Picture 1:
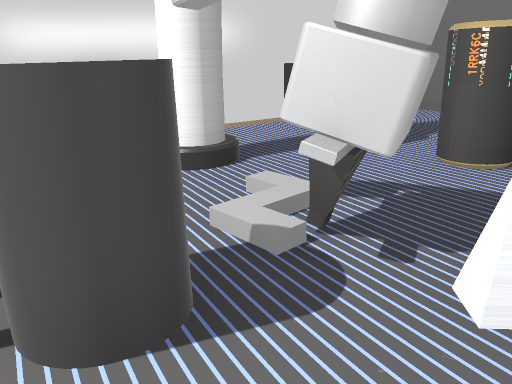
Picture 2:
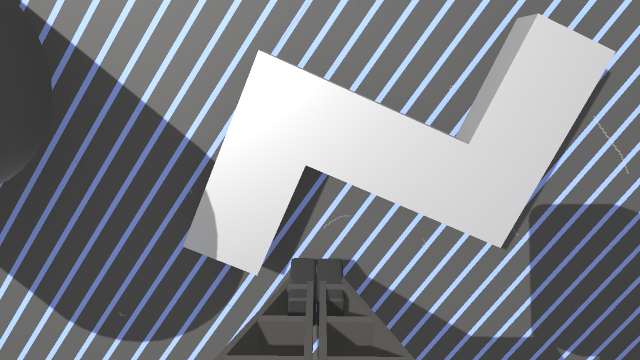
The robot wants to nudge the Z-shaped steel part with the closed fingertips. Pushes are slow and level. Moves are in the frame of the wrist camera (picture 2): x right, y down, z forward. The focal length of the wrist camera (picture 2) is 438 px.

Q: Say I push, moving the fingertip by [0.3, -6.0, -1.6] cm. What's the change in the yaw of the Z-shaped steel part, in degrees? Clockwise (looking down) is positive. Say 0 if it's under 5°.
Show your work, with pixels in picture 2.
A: The push goes from [316, 271] to [325, 63].
In picture 2, it goes mostly up.
The center of mass is at [383, 150].
The push's line passes left of the center of mass.
Pushing up, left of the center of mass, turns it clockwise.
Answer: 31

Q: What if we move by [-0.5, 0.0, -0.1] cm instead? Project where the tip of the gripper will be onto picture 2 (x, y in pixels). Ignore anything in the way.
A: [301, 271]

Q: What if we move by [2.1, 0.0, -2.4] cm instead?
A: [398, 290]

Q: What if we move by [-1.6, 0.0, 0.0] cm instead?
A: [265, 271]
